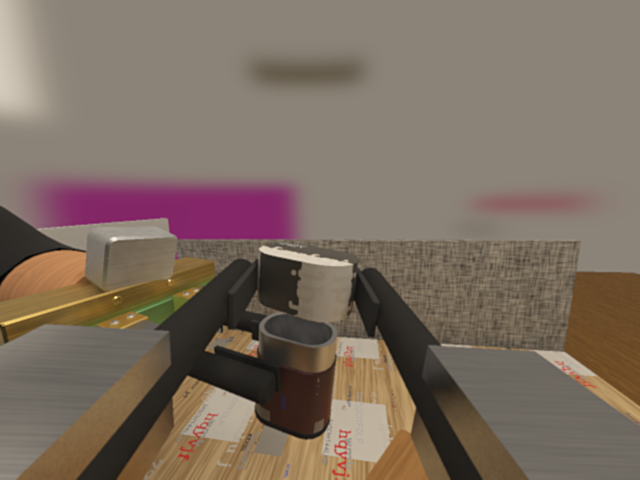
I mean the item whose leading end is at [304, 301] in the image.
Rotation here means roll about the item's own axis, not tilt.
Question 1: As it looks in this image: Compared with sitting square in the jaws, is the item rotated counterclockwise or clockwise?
clockwise

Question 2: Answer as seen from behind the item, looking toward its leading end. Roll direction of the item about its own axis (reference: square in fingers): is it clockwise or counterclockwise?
clockwise

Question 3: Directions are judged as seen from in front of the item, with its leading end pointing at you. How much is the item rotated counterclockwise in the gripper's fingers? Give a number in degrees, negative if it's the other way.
25.2
